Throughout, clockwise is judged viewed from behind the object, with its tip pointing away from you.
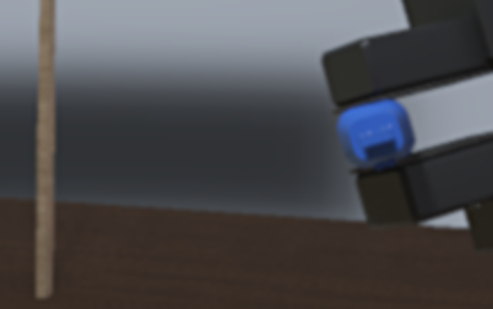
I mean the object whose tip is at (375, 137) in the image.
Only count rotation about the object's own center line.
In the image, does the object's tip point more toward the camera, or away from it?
toward
